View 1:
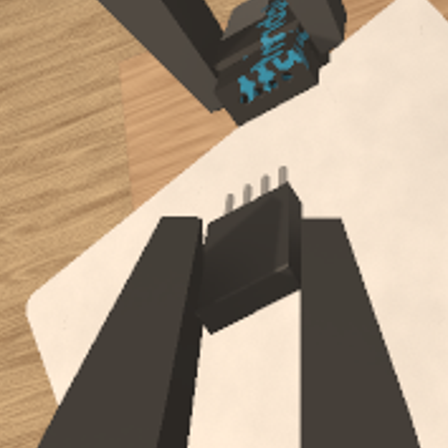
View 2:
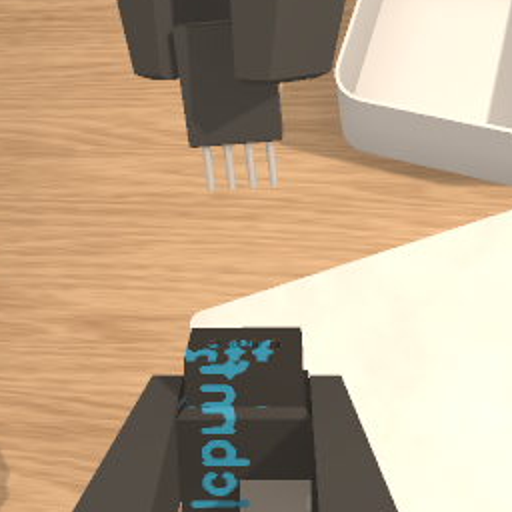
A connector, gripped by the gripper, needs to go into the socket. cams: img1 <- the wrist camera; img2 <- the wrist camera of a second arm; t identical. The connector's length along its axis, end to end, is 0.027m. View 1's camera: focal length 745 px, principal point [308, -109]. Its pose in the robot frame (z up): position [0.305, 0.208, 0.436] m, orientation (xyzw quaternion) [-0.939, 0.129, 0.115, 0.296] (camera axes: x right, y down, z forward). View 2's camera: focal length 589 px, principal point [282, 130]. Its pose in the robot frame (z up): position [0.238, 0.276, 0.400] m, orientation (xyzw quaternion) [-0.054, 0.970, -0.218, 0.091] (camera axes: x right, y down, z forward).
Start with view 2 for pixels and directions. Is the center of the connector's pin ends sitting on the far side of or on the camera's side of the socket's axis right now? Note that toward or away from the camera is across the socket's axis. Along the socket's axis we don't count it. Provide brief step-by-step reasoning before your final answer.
View 2: tip at [242, 187], socket at [245, 343]
View 1: tip at [256, 182], socket at [265, 88]
Let g be the gap along the axis, d the offset away from view 2's camera, and s the offset to the right in view 2
s ≈ 0.1 mm
In view 2 it looks 24.6 mm out along the axis: 0.82 g + 0.57 d = 24.6
In view 1 it looks 1.7 mm across the axis (right is positive): 0.73 d - 0.68 s = 1.7
Solving: g = 28.3 mm, d = 2.4 mm
Answer: Far side
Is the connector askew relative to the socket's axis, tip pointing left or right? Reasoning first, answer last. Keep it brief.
Tip at [242, 187]
20 mm back along its center line: [228, 68]
If it were straight, that would be at [240, 68]
The difference has a component of 12.1 px left
At about 6.34 px/mm, that's 12.1 / 6.34 = 1.9 mm
Its back end leans asin(1.9 / 20) = 5° that way, so its tip points right
Answer: Right
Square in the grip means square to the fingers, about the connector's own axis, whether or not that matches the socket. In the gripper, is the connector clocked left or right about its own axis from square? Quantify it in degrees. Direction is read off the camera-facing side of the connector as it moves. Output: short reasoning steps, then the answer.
Across its tip, its midline runs from [208, 189] to [277, 184]
Square in the fingers, that would run from [215, 183] to [272, 191]
So it's rolled about 30° right
Answer: Right, 30 degrees
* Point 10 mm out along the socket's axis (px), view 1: [260, 114]
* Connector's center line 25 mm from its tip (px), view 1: [250, 287]
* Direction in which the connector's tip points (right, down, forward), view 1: [-0.03, -0.20, 0.98]
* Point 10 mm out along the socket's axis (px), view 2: [244, 292]
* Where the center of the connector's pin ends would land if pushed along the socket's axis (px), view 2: [245, 335]
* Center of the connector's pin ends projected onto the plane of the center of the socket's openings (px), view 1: [272, 97]
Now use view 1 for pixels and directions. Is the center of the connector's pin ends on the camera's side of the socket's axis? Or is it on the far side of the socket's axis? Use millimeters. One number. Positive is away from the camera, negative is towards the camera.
1.8
